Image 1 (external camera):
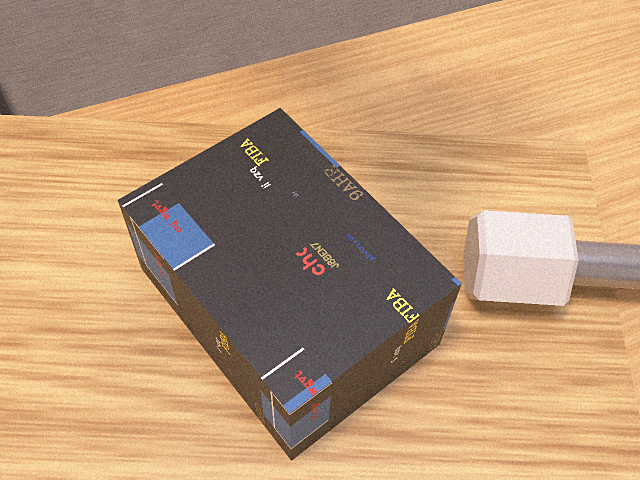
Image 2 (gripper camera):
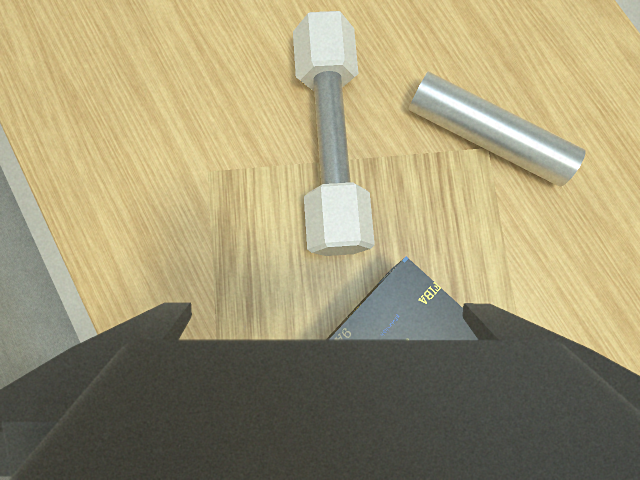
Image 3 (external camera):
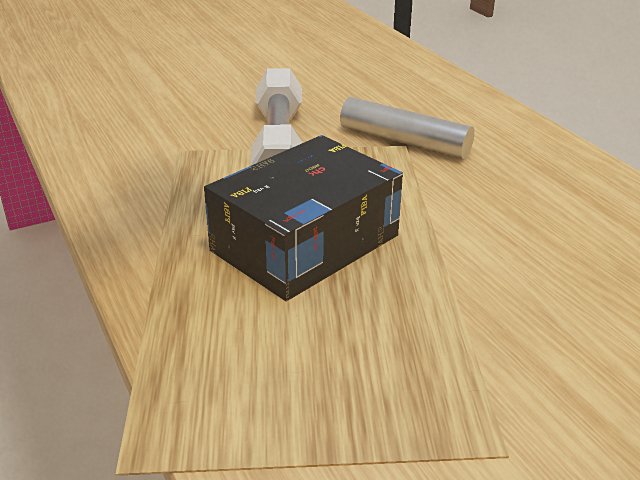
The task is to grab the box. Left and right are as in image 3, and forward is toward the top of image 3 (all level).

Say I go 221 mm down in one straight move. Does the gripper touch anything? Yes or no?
Yes
